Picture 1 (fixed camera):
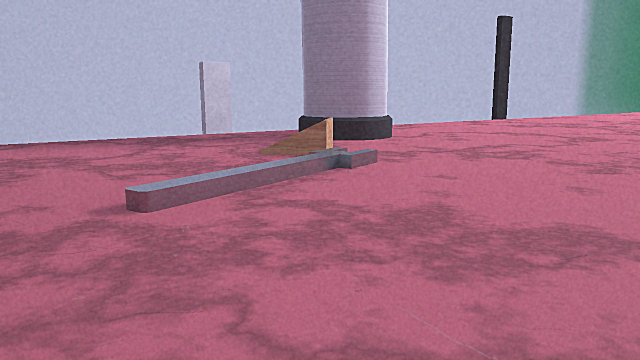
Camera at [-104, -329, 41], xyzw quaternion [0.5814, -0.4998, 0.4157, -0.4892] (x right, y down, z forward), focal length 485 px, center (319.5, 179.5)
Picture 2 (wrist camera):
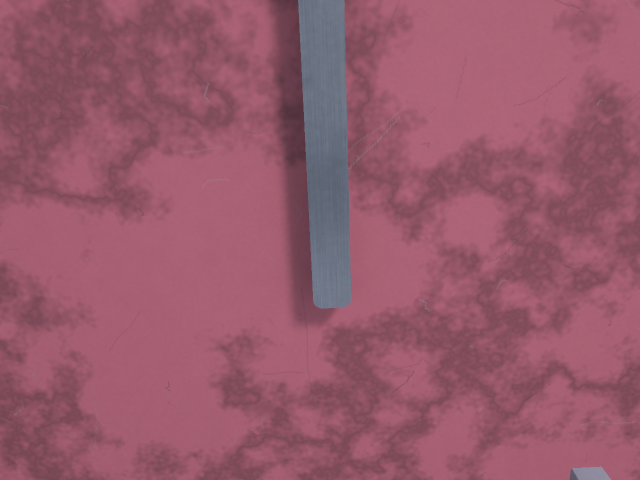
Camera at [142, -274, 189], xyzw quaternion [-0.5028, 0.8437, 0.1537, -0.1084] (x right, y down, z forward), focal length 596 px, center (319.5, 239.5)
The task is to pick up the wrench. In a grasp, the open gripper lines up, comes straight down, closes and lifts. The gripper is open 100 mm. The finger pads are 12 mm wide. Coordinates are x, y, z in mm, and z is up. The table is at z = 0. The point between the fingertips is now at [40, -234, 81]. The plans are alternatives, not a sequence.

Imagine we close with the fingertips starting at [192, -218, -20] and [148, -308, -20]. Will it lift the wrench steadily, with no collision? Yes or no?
No

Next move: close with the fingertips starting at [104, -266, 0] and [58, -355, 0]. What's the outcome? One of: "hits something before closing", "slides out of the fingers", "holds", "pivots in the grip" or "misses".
hits something before closing

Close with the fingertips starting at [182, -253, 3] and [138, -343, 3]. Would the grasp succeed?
Yes.
